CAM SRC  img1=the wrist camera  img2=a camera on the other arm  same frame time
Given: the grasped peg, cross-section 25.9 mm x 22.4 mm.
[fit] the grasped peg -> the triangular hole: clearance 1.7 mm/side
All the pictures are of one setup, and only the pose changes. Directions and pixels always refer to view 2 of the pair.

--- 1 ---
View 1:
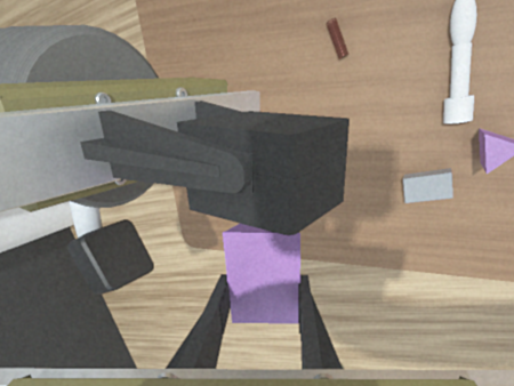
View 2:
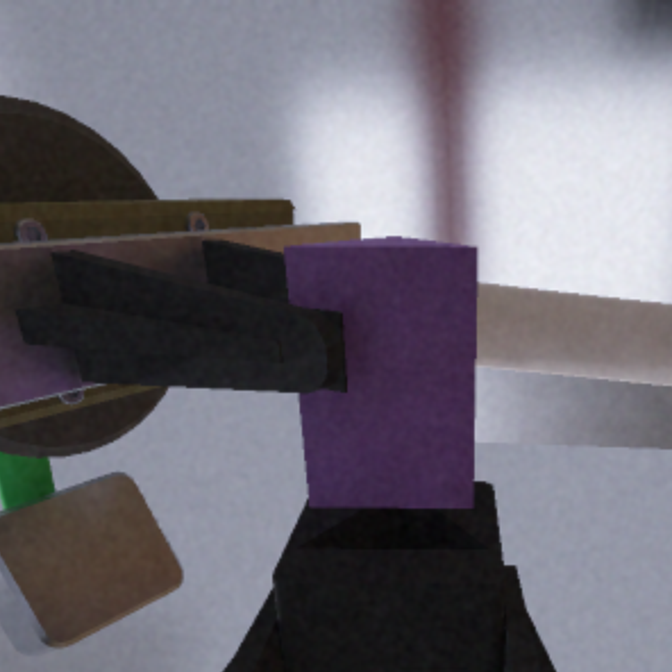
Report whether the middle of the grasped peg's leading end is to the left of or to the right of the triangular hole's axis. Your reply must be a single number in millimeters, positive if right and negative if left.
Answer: -0.1

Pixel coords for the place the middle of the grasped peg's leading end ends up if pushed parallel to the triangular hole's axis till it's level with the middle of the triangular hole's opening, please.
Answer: (396, 530)

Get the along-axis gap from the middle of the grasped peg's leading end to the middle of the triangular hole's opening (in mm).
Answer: 7.7

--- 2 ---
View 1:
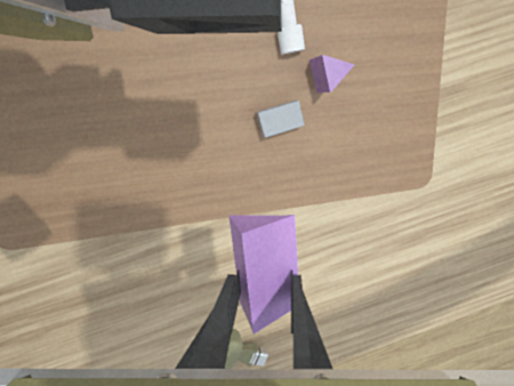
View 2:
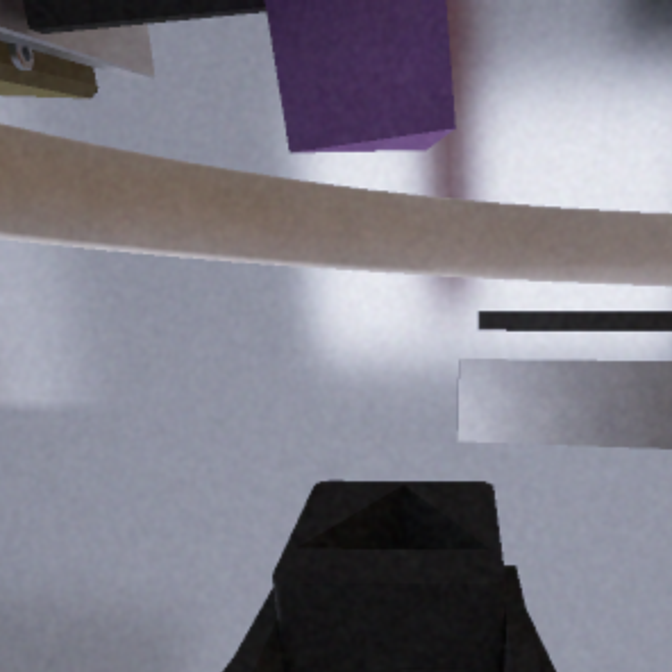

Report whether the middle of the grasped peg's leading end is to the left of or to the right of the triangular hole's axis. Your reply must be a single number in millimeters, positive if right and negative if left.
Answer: 1.0

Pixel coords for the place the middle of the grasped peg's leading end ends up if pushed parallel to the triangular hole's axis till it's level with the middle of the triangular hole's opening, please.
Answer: (401, 502)

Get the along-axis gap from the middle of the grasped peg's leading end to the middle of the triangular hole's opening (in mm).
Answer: 58.4

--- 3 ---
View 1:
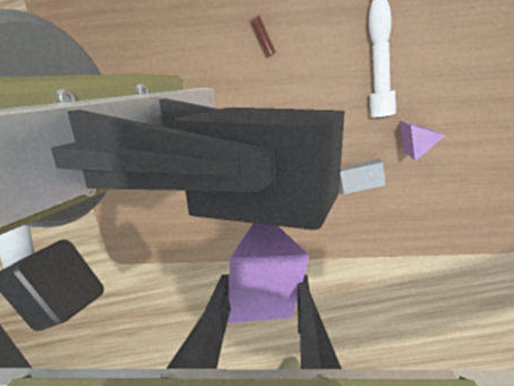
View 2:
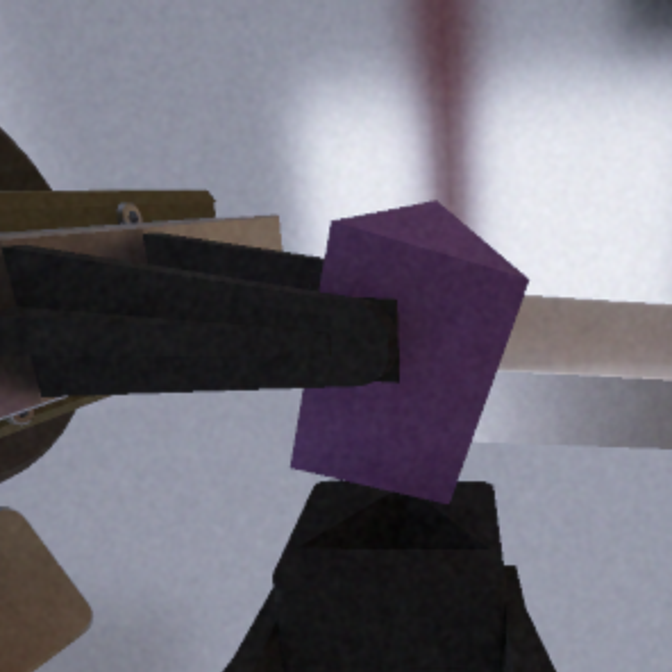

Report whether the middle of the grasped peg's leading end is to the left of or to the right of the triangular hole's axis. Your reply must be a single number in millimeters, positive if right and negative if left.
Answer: -3.3

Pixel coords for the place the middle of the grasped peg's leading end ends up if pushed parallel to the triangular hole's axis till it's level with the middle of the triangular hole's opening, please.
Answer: (378, 524)

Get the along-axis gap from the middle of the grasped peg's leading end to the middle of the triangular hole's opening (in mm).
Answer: 11.9

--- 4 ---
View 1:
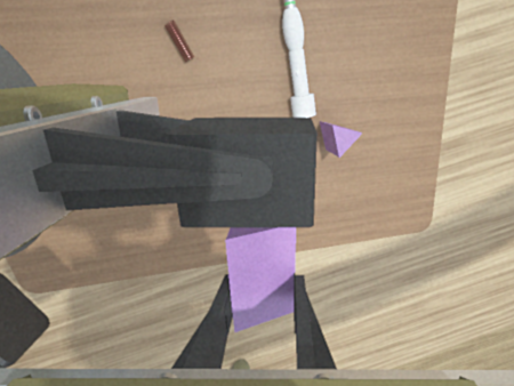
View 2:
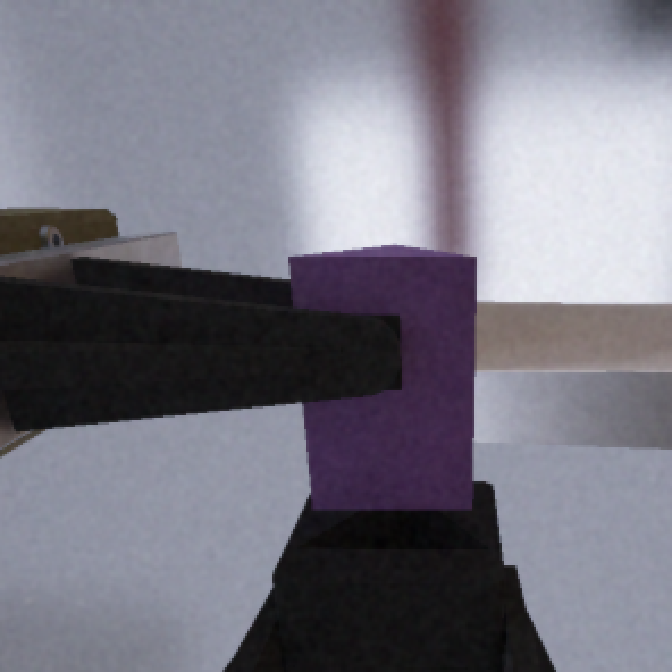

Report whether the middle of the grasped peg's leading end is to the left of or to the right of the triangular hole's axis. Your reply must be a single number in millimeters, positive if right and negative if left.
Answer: 0.0

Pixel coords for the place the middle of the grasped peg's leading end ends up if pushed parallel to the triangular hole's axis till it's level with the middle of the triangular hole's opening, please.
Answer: (397, 524)

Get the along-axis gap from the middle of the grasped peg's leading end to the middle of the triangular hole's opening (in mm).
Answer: 6.3
